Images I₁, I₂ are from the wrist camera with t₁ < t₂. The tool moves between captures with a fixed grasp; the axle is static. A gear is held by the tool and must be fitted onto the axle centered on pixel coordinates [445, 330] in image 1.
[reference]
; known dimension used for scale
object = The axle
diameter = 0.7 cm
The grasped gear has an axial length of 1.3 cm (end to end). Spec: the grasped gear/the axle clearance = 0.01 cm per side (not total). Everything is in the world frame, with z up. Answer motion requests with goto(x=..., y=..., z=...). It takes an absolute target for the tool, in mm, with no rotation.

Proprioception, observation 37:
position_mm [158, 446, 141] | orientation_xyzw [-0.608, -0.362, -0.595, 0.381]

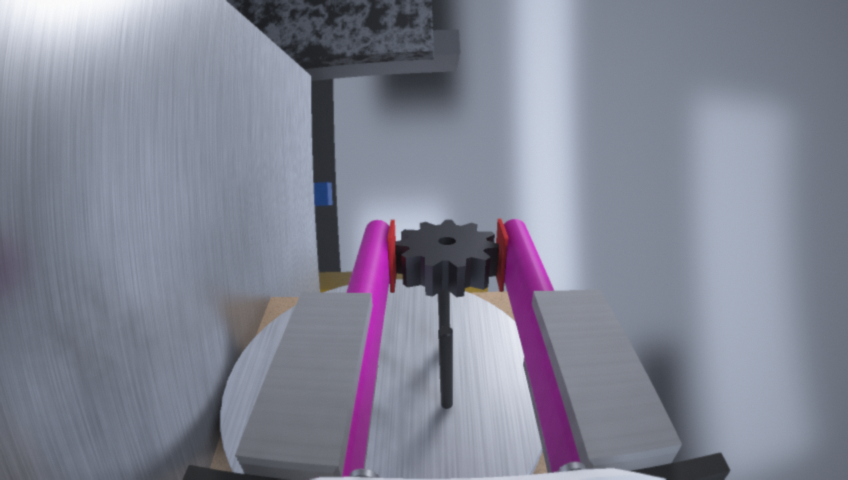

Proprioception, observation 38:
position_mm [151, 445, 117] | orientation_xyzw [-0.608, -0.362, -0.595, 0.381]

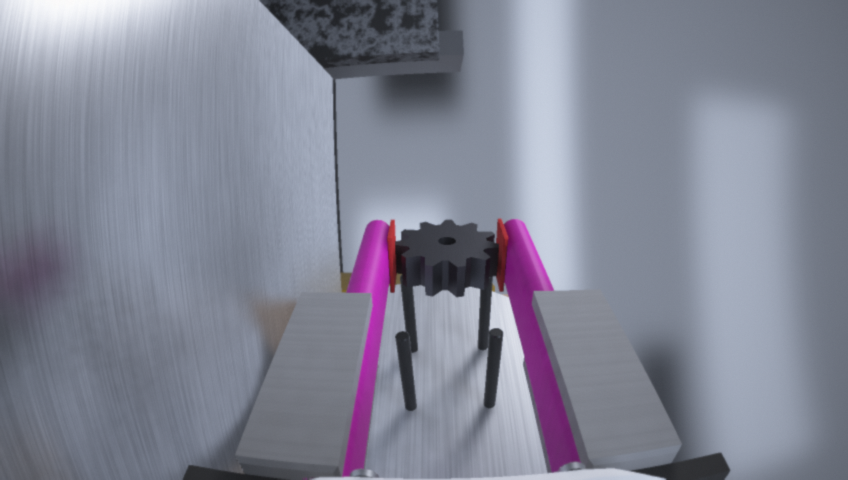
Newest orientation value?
[-0.608, -0.362, -0.595, 0.381]
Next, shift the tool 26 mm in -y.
goto(x=151, y=419, z=117)
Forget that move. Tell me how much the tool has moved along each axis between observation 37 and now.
[-7, -1, -24]
